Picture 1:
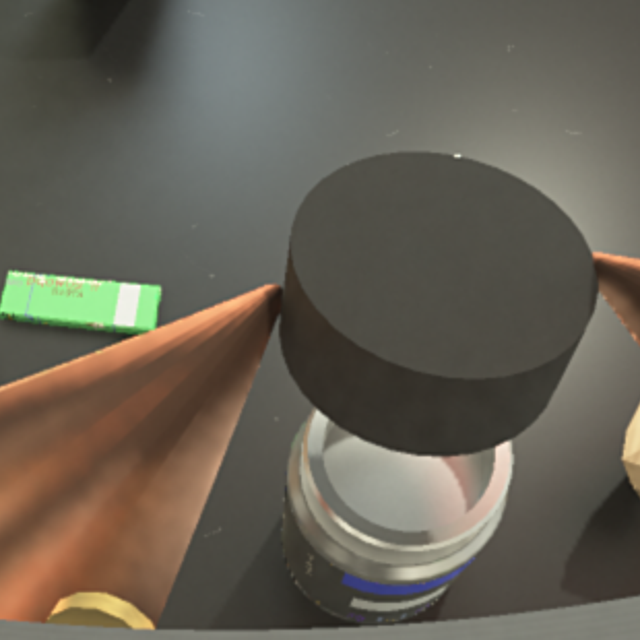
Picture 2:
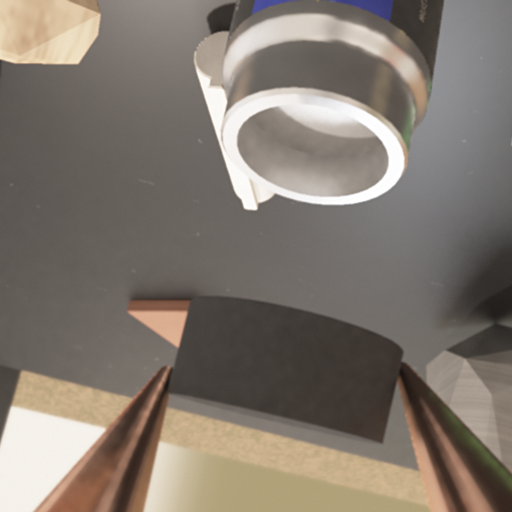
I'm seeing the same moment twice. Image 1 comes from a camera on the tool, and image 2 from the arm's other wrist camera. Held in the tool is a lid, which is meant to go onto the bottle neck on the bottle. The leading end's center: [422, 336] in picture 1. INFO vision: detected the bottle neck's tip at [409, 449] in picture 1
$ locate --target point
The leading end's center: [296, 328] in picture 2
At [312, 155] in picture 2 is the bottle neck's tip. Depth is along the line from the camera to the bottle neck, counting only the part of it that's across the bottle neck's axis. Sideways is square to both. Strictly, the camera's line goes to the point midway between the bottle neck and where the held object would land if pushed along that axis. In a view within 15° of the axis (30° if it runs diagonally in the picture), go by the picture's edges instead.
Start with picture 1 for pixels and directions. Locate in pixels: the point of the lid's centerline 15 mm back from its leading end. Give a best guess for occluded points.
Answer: [440, 276]

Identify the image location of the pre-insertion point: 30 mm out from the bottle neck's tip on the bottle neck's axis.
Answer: [434, 388]

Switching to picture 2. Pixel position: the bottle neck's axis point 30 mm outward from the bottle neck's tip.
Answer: [289, 275]

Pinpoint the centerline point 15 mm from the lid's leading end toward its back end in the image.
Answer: [280, 394]

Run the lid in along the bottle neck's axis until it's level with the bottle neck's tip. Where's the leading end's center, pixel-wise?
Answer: [325, 170]

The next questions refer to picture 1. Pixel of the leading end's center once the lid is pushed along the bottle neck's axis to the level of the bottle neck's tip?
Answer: [392, 426]

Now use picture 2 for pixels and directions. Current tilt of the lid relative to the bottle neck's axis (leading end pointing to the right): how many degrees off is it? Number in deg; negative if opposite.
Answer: 3

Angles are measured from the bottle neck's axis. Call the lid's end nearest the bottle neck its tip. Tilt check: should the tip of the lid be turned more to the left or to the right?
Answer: left

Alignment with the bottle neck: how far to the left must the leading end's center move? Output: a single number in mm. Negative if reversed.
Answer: 3.6

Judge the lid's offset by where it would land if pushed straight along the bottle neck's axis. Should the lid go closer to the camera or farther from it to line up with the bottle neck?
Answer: Closer

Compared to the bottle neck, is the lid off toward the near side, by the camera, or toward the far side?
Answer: Toward the far side, 4.8 mm.

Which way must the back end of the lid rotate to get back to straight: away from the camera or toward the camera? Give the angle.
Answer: Toward the camera, 11°
